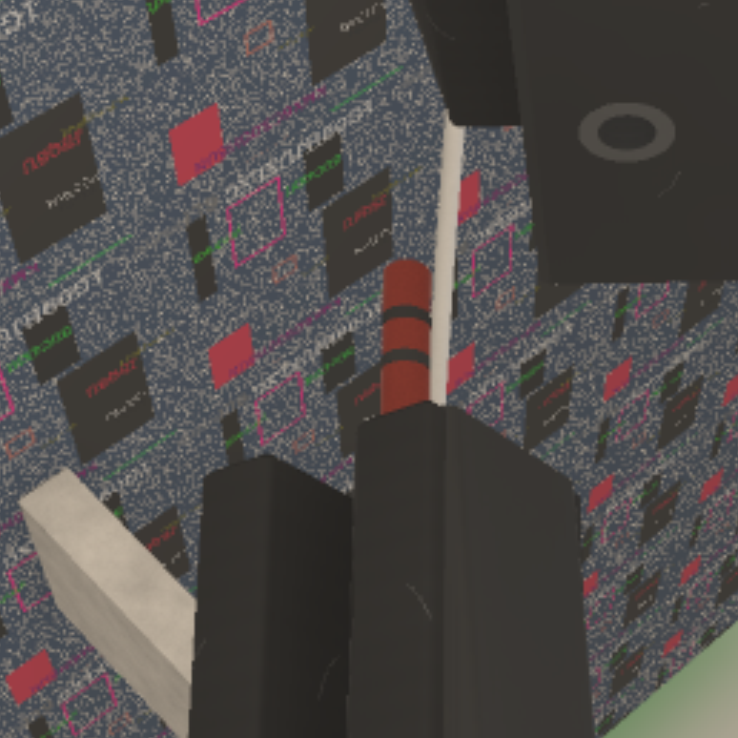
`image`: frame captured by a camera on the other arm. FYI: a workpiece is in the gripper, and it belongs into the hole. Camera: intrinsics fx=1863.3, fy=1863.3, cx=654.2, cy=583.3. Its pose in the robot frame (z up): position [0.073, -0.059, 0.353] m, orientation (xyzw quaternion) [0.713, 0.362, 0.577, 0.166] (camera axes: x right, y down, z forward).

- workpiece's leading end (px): [407, 267]
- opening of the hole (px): [627, 132]
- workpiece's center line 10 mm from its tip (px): [405, 388]
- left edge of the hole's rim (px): [597, 131]
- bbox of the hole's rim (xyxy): [597, 114, 656, 149]
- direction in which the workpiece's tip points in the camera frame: [-0.04, -0.93, 0.38]
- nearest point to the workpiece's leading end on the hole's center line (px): [627, 194]
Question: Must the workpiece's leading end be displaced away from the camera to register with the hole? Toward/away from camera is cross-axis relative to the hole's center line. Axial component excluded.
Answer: no
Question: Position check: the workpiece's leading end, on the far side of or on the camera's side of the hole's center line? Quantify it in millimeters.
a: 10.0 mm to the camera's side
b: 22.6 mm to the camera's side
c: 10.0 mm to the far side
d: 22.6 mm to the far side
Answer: c
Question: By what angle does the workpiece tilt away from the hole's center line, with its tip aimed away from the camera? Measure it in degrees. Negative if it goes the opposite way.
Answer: 0
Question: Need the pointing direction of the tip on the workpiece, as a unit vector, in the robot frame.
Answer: [0.05, 0.67, -0.74]
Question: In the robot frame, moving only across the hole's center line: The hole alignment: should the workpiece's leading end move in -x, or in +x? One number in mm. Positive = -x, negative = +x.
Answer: +7.6
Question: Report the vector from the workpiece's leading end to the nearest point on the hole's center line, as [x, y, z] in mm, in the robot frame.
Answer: [-7.6, 12.5, 11.2]
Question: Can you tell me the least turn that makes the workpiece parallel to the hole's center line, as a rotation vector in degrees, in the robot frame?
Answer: [1, 0, 0]
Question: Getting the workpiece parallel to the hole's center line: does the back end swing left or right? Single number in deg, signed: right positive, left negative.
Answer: -1
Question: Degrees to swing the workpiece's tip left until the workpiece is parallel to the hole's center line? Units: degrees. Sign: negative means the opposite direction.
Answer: -1
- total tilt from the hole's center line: 1°
